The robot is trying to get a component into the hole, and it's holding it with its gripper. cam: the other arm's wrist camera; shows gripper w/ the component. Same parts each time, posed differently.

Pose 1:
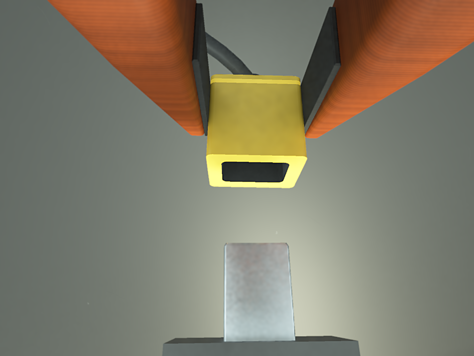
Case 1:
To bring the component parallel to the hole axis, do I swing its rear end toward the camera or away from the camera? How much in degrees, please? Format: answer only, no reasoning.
0 deg
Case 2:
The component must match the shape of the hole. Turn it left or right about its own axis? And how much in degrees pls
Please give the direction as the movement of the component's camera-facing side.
Left, 1 deg
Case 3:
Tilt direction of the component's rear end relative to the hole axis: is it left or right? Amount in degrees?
Right, 1 deg
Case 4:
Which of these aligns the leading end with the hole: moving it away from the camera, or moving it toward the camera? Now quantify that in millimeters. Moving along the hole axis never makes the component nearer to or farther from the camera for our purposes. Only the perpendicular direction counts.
Toward, 2.2 mm
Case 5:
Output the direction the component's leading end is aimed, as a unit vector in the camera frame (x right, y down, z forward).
[-0.01, -0.92, 0.39]

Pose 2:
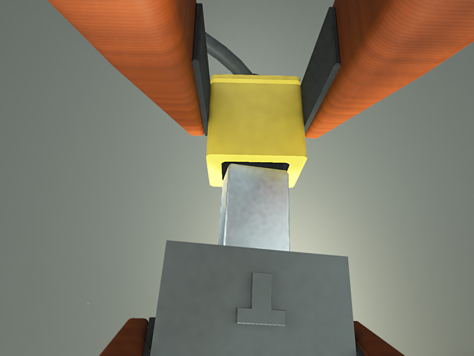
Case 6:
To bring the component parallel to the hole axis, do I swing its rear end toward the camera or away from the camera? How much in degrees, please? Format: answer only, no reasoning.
0 deg
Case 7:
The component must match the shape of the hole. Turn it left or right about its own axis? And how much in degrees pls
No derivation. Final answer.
Left, 9 deg
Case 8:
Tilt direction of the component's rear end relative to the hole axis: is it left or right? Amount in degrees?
Left, 2 deg
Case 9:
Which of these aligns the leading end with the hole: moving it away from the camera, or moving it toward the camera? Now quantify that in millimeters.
Away, 2.1 mm
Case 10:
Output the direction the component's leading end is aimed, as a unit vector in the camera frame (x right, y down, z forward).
[0.05, -0.91, 0.40]

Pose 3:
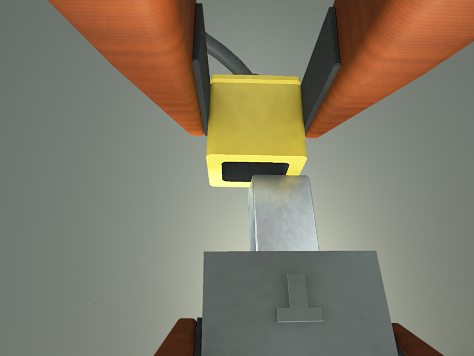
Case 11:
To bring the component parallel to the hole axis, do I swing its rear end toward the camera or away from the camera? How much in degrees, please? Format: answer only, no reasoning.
Away, 2 deg
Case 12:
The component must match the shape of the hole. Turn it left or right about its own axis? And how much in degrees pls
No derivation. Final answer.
Left, 3 deg
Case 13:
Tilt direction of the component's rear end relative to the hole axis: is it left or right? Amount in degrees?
Right, 2 deg
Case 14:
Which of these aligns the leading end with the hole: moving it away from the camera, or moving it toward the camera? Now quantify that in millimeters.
Toward, 3.9 mm
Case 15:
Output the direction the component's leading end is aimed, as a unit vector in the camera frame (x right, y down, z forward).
[-0.02, -0.90, 0.43]

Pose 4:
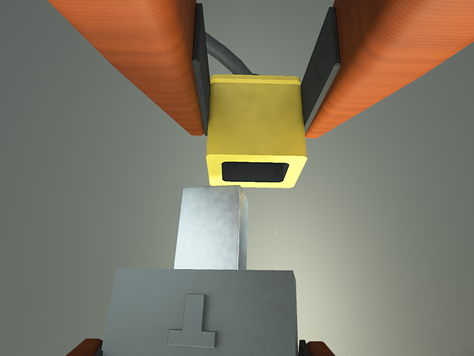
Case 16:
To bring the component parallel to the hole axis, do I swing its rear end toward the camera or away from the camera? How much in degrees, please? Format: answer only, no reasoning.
0 deg
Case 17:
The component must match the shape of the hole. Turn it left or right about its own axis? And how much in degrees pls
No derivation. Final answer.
Right, 13 deg
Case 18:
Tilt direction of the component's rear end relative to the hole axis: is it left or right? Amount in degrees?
Left, 2 deg
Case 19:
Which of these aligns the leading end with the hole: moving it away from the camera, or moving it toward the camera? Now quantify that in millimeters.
Toward, 0.7 mm
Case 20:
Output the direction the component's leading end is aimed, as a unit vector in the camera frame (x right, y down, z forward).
[0.04, -0.92, 0.40]

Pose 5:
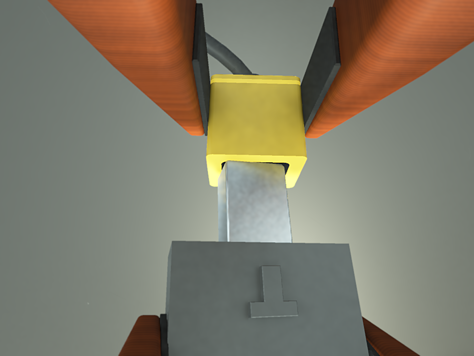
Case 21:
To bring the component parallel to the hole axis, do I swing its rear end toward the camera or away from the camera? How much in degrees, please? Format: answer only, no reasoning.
0 deg
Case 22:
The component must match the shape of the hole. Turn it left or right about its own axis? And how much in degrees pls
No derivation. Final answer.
Left, 12 deg
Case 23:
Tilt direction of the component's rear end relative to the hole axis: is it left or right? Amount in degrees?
Right, 3 deg
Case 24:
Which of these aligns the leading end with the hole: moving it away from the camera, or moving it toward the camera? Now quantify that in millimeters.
Away, 2.4 mm
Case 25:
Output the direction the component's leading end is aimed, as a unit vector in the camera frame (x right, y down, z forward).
[-0.04, -0.91, 0.40]

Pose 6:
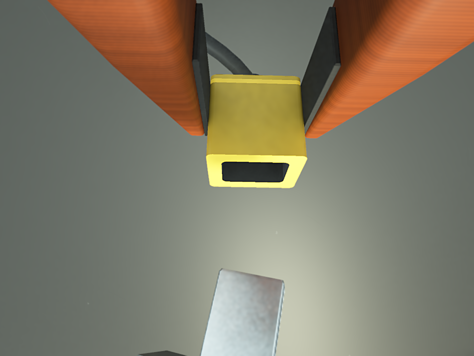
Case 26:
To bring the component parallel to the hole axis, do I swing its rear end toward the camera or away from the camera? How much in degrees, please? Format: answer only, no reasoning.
Away, 1 deg
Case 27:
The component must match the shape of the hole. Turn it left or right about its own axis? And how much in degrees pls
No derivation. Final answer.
Right, 10 deg
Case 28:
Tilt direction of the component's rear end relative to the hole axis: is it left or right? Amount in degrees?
Left, 11 deg
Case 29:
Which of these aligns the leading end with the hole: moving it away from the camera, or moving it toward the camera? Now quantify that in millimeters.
Toward, 2.6 mm
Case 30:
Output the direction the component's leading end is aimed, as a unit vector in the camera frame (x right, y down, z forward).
[0.21, -0.89, 0.40]

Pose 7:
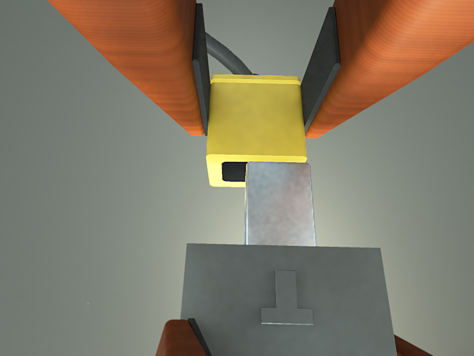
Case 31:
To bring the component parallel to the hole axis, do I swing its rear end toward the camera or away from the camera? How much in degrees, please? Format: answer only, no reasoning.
0 deg
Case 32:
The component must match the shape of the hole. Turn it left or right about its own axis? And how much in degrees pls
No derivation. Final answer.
Right, 1 deg
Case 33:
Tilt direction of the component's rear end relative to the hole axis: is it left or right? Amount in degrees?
Left, 1 deg
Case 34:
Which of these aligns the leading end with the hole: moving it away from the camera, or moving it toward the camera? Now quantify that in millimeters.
Away, 4.2 mm
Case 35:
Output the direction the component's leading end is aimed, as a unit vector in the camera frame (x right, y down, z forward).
[0.02, -0.92, 0.40]

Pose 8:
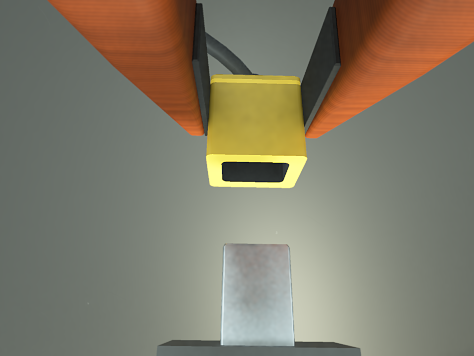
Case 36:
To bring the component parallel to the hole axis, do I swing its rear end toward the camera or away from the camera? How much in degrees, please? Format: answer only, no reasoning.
0 deg
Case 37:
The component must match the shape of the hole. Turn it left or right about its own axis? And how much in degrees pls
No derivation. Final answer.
0 deg
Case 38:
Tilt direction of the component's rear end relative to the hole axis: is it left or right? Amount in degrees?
0 deg
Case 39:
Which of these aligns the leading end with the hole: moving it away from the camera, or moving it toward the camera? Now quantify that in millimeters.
0.0 mm
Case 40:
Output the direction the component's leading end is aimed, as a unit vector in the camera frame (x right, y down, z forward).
[0.01, -0.92, 0.40]
